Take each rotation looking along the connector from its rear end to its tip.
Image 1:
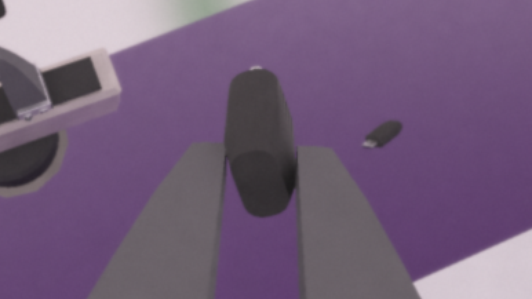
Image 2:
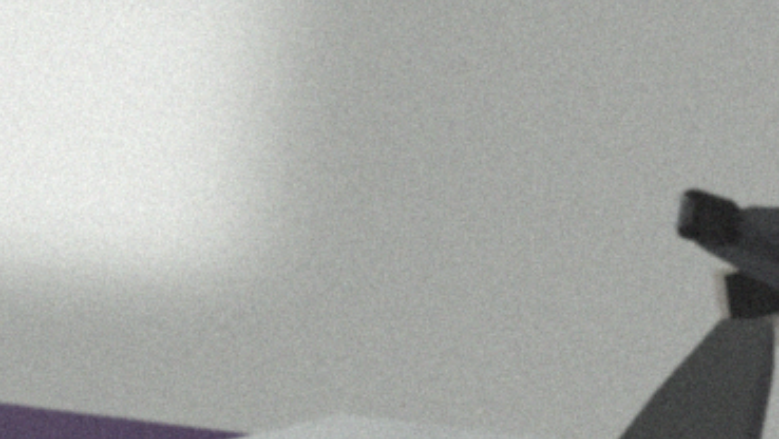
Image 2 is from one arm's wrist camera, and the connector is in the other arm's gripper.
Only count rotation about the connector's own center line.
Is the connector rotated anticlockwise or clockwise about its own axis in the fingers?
anticlockwise
